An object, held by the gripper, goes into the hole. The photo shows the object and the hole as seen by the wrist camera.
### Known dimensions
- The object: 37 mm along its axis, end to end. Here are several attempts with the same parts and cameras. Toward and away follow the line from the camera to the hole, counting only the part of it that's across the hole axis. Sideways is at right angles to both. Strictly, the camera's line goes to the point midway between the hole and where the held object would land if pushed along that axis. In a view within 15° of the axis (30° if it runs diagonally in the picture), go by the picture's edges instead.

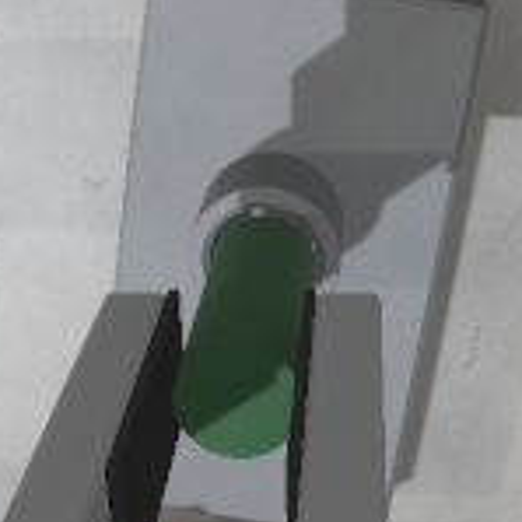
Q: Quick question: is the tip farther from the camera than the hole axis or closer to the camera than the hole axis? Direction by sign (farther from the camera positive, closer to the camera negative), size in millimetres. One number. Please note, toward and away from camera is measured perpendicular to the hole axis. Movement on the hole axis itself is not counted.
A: 0
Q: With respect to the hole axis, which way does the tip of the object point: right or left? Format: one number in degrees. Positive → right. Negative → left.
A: 0
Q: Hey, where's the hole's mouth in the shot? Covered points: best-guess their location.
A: (263, 261)

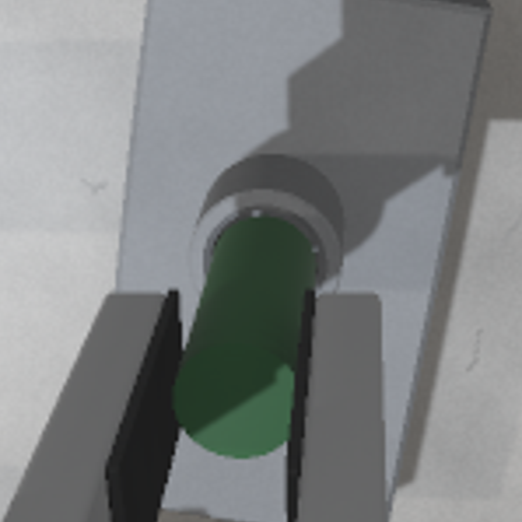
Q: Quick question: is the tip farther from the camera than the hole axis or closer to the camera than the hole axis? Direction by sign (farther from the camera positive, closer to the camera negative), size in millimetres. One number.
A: 0
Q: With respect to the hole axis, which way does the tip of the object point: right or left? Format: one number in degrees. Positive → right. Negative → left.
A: 0
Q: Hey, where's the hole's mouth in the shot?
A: (264, 264)

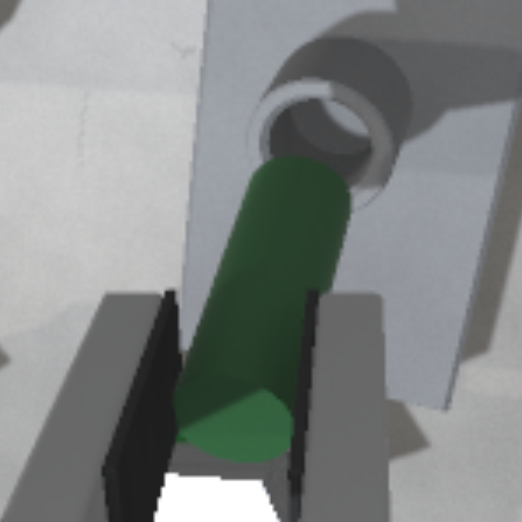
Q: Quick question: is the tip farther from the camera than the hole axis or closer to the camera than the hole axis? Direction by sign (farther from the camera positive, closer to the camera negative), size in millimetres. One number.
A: 2
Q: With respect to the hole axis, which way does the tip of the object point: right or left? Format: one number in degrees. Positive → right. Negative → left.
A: -5
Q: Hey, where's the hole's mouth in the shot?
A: (318, 150)

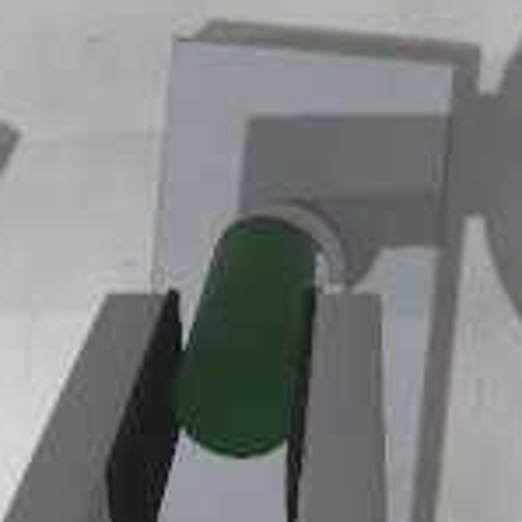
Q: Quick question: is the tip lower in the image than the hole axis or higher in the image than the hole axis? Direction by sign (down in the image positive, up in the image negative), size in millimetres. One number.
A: -3
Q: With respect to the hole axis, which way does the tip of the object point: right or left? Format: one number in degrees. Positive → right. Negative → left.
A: 0
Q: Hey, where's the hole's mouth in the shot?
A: (278, 269)

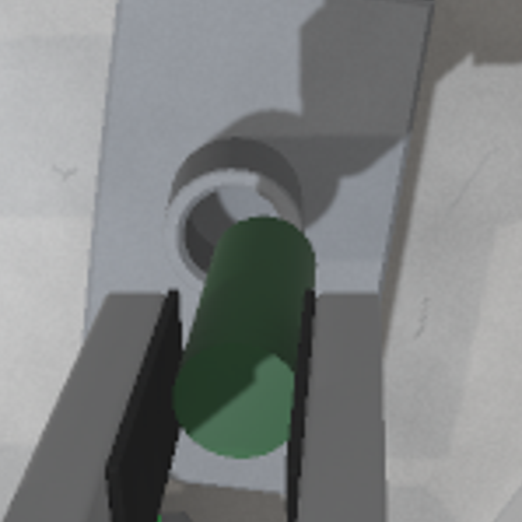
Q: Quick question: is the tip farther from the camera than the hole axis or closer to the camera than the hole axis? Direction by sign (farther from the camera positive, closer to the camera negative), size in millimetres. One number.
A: -2
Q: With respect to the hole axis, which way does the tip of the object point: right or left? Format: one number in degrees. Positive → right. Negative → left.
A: 4
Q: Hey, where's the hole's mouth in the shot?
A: (233, 238)

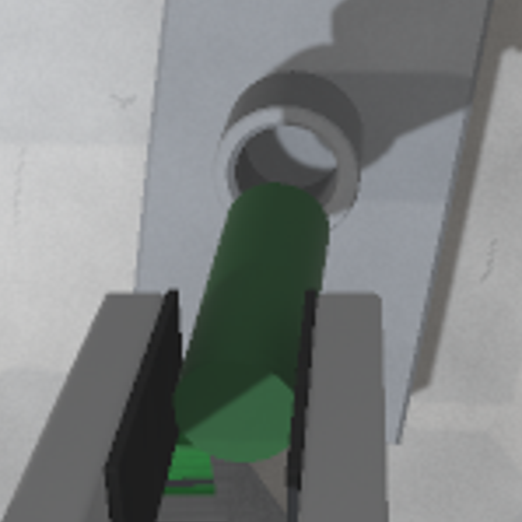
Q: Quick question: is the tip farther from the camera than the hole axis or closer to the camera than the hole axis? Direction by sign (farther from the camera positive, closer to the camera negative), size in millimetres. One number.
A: 2
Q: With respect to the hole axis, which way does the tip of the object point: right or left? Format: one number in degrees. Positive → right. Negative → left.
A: 1
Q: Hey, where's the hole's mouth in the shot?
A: (285, 177)

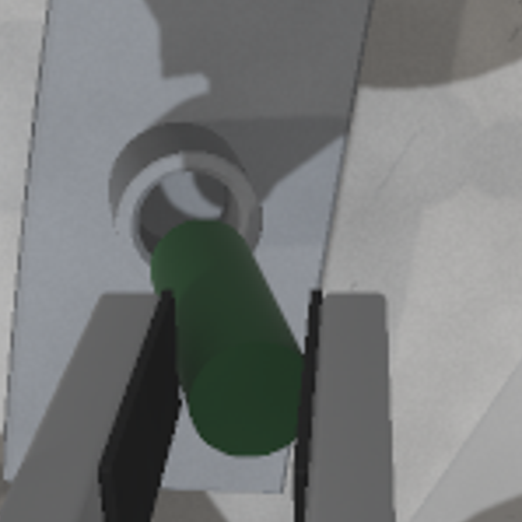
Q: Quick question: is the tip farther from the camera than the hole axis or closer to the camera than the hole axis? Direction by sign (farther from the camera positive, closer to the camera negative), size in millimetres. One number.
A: 2
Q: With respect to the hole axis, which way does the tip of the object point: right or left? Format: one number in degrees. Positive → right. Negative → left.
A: 0
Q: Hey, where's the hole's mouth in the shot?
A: (190, 224)

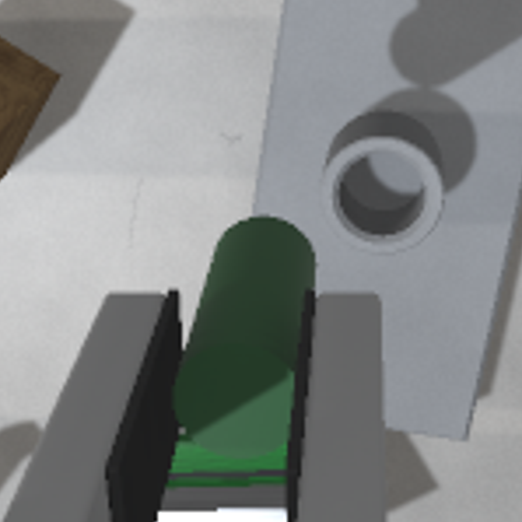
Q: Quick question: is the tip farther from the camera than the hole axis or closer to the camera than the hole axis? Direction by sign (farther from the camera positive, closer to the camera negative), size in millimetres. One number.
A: -3
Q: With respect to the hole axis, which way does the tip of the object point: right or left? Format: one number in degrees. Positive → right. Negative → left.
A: -2
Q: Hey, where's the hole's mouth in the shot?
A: (382, 197)
